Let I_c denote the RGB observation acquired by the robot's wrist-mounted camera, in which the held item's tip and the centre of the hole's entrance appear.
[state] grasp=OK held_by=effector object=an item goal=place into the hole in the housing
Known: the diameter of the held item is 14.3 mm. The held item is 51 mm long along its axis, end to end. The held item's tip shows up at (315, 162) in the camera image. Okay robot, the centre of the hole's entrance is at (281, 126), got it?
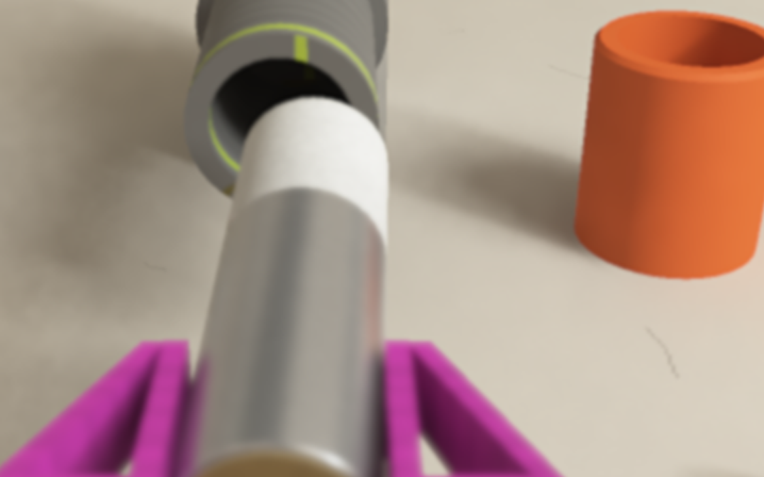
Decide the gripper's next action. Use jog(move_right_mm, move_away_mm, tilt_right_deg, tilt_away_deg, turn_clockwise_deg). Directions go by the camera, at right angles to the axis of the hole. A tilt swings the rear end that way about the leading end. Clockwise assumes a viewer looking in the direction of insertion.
jog(-3.7, 1.4, 2, -3, 0)

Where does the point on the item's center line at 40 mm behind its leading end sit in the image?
(285, 428)

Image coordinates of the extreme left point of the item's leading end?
(243, 155)

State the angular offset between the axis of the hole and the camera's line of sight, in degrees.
24°

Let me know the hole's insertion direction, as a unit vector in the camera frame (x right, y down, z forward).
[0.00, -0.49, 0.87]

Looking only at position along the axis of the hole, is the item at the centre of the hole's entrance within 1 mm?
No

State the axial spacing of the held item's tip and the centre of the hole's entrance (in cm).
1.09 cm

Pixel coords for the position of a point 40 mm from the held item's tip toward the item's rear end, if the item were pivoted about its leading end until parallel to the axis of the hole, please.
(303, 409)

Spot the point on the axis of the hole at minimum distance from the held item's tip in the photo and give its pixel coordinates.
(276, 171)

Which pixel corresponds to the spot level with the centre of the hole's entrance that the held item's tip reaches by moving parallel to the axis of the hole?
(317, 117)
